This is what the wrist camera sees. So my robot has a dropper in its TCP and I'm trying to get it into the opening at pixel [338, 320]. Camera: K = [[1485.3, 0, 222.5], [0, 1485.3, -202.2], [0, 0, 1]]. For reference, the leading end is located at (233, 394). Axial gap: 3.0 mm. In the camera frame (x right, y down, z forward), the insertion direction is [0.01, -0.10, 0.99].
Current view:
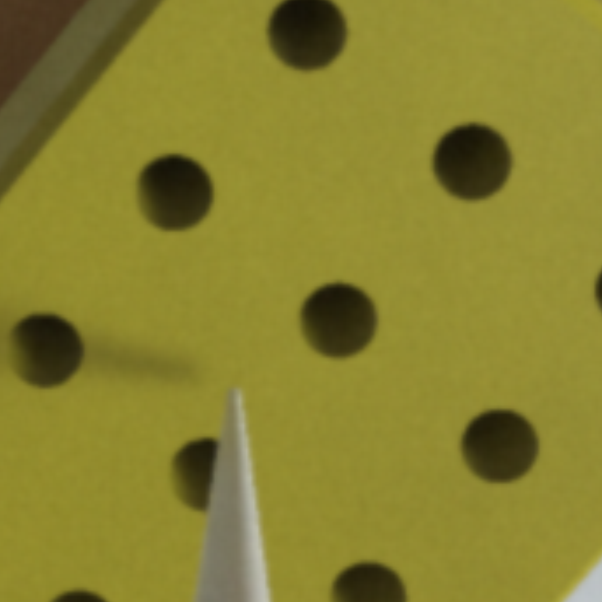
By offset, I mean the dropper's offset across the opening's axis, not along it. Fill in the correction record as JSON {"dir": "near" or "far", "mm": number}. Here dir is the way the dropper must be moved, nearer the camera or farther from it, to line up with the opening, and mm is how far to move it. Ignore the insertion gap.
{"dir": "near", "mm": 5.1}

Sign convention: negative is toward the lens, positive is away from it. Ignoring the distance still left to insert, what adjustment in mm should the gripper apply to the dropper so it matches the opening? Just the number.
-5.1

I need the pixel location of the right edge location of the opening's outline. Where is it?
(377, 318)

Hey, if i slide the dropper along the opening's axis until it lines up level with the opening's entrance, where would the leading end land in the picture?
(233, 378)

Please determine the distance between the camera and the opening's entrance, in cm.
14.8 cm

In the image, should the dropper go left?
No

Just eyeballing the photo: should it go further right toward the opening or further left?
It should go further right.

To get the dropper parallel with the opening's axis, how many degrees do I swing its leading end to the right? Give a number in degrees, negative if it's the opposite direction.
0

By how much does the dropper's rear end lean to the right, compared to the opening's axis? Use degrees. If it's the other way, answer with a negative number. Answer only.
0

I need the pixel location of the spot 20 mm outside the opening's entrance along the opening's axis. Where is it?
(354, 432)

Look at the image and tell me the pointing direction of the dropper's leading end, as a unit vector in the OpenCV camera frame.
[0.01, -0.10, 0.99]
